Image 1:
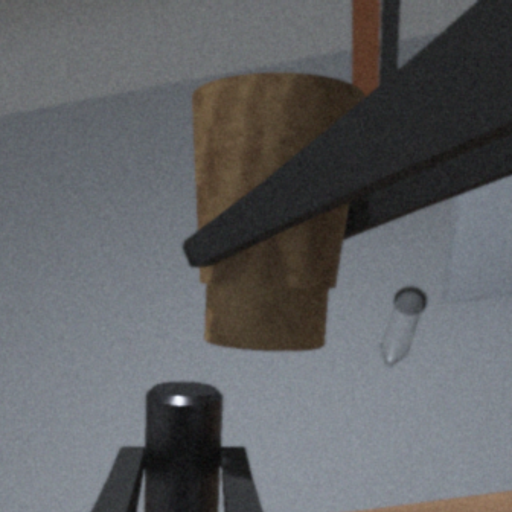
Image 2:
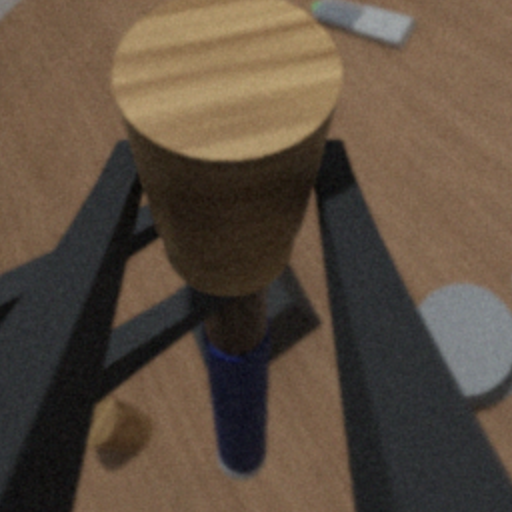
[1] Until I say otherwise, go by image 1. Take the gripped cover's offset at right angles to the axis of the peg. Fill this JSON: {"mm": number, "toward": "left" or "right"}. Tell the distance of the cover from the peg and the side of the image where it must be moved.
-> {"mm": 14, "toward": "left"}

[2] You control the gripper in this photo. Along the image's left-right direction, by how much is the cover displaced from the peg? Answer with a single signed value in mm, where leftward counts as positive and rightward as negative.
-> -14 mm

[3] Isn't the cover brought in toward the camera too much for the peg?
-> Yes

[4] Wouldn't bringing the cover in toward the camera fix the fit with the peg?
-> No
